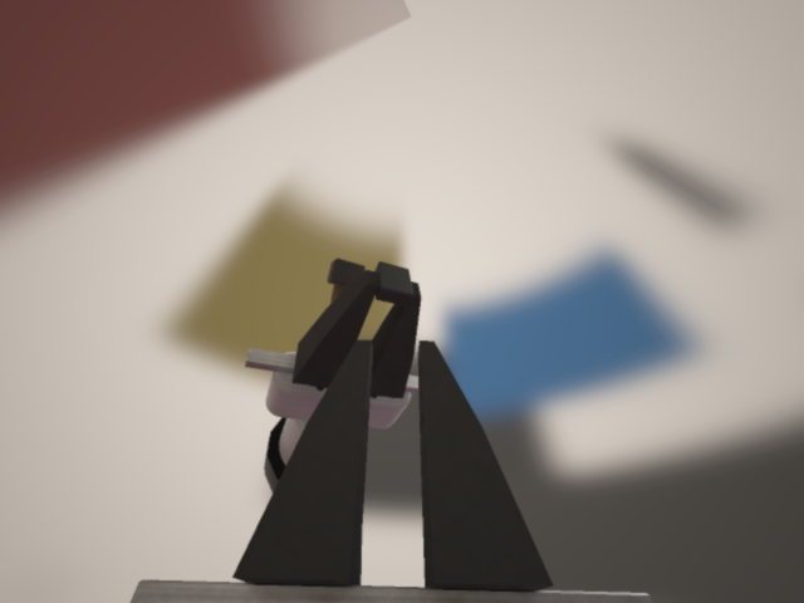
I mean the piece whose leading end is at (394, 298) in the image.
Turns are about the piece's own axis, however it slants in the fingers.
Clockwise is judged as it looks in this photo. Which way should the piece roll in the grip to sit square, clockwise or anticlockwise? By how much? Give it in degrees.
0°
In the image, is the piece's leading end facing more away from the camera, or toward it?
toward
